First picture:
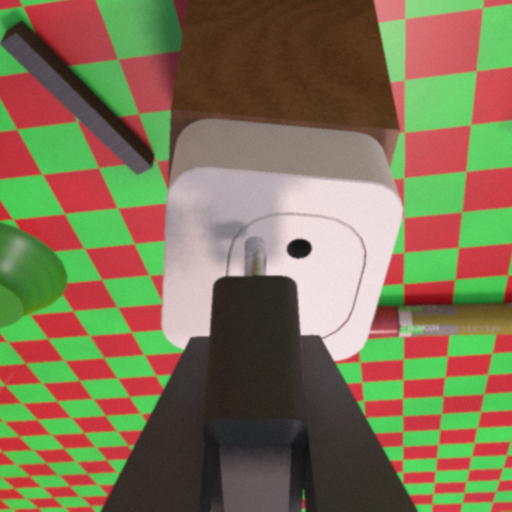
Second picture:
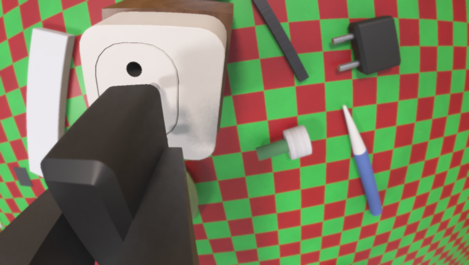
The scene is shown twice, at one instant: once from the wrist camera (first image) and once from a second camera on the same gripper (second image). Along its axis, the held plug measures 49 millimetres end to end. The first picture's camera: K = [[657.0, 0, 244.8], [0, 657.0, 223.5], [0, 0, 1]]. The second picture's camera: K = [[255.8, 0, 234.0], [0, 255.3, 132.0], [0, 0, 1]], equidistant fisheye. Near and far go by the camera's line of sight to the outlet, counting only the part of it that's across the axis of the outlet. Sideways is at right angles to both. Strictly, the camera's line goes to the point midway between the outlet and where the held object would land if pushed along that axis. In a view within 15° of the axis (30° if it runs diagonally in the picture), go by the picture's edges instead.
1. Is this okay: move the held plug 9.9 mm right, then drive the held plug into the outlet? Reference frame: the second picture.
Not yet. That move goes the wrong way. Tilt the held plug's back end 2.1 degrees right and 4.1 degrees away from the camera, pivoting on its tip. Turn it 7.0 degrees clockwise, as seen from its back end. Shift the held plug 9.9 mm left. Then push it straight in.
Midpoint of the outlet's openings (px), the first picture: (292, 282)
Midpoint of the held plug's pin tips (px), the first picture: (255, 276)
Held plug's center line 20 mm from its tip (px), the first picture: (255, 350)
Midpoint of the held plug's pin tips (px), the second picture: (158, 115)
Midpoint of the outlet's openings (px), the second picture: (136, 95)
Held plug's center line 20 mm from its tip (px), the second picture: (140, 151)
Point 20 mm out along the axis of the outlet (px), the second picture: (114, 129)
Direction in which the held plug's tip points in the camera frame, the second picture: [-0.01, -0.53, 0.85]
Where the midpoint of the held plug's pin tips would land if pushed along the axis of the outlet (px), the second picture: (161, 108)
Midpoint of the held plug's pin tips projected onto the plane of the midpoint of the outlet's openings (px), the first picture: (255, 263)

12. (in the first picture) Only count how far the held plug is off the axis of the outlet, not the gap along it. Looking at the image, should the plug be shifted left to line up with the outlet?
No
